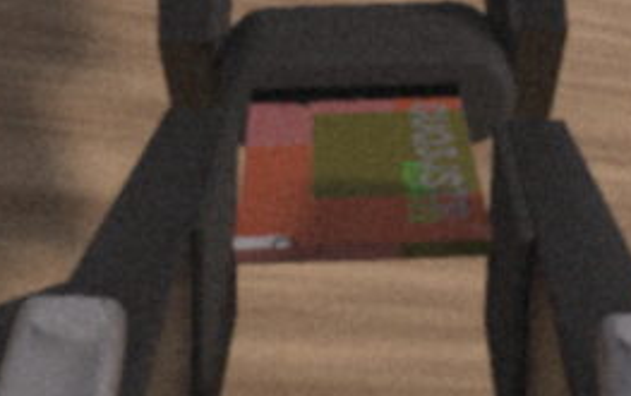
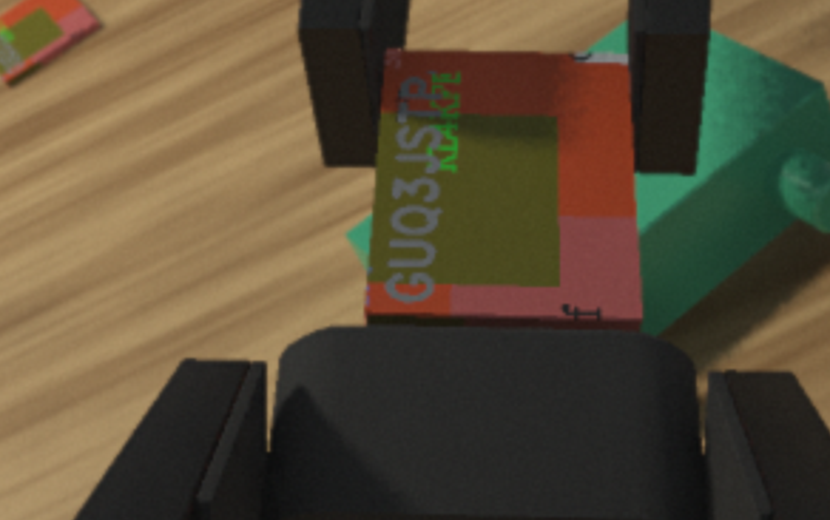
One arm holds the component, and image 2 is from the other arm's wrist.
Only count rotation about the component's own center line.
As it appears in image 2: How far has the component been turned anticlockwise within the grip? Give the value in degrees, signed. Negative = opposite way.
-3
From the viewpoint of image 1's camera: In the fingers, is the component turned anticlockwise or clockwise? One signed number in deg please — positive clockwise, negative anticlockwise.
-3
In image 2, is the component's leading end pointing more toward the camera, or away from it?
Toward
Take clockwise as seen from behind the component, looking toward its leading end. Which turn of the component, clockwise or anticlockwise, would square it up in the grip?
Clockwise
